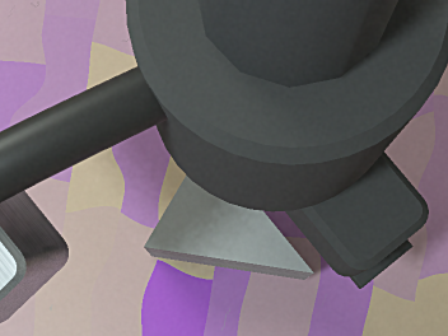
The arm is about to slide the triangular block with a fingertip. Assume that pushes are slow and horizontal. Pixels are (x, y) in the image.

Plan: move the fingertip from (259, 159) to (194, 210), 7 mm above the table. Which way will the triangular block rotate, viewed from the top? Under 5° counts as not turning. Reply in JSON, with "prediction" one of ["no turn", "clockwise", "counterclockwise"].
{"prediction": "counterclockwise"}
